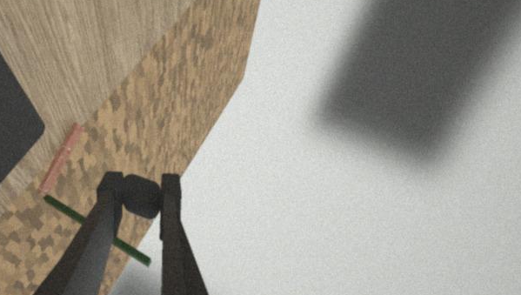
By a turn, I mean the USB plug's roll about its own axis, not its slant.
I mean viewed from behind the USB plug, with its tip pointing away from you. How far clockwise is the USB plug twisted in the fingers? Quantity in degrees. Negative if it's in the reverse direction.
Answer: +19

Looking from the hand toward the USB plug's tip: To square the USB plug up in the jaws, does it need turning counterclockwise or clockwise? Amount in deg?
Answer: counterclockwise, 19°

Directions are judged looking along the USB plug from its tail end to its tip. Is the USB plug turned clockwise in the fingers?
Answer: yes

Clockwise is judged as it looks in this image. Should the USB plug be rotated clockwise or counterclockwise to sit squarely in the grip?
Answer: counterclockwise
